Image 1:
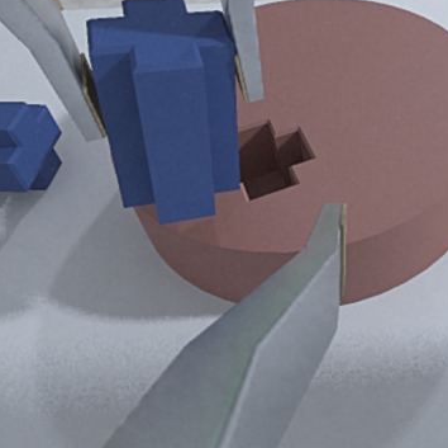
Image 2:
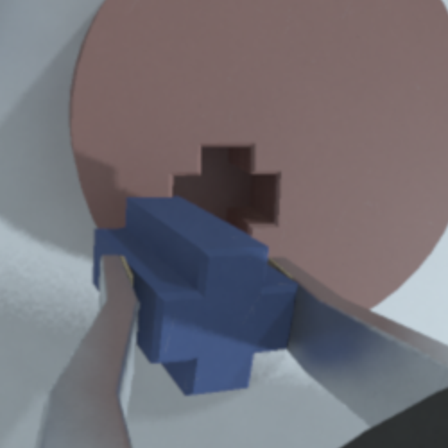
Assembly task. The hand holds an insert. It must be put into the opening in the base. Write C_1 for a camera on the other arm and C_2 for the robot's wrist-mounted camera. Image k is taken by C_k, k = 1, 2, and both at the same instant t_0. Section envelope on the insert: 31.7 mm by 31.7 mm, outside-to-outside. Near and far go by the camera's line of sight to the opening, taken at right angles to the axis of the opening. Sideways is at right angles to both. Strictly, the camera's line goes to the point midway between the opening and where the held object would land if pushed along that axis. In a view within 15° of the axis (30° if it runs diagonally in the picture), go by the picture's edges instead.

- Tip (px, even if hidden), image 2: (148, 252)
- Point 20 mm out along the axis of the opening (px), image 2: (246, 216)
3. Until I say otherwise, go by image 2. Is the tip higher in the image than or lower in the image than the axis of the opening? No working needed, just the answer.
Lower
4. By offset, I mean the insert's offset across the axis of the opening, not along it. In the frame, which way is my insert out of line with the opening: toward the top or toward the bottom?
bottom
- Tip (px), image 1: (180, 183)
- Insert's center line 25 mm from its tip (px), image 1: (171, 115)
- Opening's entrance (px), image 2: (226, 200)
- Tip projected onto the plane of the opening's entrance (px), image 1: (190, 207)
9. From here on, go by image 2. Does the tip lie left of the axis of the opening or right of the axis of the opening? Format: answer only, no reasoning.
Left
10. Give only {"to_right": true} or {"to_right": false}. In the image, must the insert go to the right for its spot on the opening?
{"to_right": true}
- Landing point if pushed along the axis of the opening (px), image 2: (142, 241)
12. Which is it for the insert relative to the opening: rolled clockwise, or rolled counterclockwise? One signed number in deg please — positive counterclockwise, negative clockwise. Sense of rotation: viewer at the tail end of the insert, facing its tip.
-3
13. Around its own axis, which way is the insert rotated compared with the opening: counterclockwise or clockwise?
Clockwise
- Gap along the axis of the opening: 11 mm
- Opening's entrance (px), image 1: (258, 157)
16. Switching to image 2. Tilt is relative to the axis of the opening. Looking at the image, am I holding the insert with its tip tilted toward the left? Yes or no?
Yes
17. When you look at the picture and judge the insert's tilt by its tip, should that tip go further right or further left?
The tip should go further right.
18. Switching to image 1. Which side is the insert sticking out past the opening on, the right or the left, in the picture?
left
